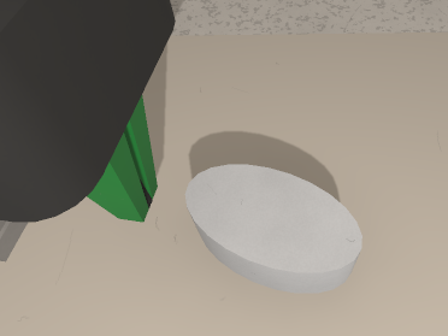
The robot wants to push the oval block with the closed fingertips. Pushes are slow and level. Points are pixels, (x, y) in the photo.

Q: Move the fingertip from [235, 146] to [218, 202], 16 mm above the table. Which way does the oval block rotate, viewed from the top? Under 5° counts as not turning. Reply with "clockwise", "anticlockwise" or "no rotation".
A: anticlockwise
